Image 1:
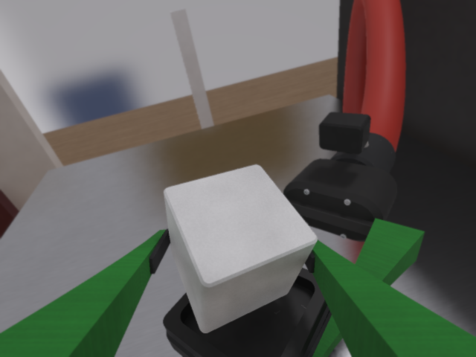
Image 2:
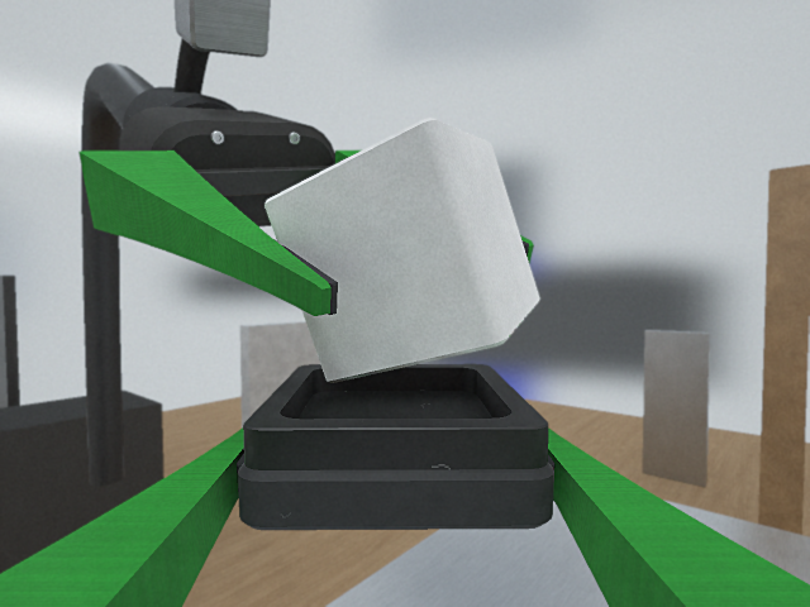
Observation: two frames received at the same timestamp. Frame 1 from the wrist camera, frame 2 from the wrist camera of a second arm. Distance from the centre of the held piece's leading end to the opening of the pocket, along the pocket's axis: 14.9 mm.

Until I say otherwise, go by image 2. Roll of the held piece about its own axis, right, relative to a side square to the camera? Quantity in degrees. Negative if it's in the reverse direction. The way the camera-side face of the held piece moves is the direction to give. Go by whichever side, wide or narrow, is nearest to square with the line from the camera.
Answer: -24.5
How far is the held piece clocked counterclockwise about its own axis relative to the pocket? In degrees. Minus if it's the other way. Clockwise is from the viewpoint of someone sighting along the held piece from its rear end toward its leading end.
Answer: -27.7
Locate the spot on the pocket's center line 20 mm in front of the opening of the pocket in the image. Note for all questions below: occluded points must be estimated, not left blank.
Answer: (395, 321)
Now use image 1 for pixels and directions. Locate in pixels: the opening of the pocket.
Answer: (247, 300)
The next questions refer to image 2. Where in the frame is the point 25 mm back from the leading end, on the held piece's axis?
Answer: (413, 257)
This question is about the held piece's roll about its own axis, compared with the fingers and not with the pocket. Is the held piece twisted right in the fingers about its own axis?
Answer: Yes
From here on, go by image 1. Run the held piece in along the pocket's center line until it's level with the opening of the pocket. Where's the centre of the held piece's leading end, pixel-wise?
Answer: (232, 286)
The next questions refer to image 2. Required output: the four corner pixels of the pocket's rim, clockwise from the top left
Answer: (314, 367), (474, 367), (517, 418), (274, 419)
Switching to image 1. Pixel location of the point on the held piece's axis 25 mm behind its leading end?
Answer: (231, 245)
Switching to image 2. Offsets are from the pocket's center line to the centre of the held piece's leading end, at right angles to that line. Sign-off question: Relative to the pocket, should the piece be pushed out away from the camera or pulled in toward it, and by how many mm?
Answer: Out away from the camera, 2 mm
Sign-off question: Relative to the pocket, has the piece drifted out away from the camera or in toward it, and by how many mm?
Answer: In toward the camera, 2 mm
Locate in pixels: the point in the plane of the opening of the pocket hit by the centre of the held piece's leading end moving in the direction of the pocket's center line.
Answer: (440, 390)
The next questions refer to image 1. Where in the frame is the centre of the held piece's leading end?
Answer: (227, 269)
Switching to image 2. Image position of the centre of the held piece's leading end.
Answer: (441, 339)
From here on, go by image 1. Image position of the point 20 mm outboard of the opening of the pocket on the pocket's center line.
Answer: (242, 277)
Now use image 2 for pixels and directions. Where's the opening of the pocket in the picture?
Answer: (395, 387)
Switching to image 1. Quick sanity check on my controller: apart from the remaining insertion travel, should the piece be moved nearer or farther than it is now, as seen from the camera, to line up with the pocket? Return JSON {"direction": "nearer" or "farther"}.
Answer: {"direction": "nearer"}
